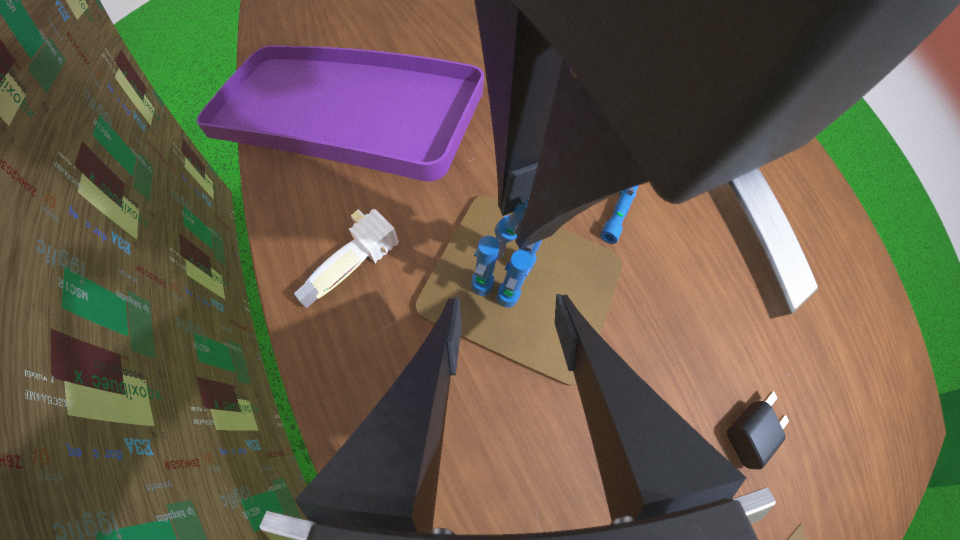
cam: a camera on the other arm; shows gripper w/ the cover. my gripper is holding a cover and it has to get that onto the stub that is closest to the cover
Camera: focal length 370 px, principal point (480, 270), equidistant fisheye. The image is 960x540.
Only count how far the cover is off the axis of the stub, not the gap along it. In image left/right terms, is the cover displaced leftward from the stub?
No
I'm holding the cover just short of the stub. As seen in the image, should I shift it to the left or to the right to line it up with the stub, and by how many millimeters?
To the left, 1.3 mm
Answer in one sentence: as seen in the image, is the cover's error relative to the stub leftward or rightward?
Its error is rightward.
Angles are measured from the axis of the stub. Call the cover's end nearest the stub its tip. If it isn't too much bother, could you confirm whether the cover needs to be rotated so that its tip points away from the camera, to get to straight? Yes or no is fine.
No
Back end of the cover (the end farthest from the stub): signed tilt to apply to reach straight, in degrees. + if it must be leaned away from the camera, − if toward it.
16°
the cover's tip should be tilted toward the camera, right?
yes
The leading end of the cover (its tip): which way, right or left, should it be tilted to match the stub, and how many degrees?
Right, 10°
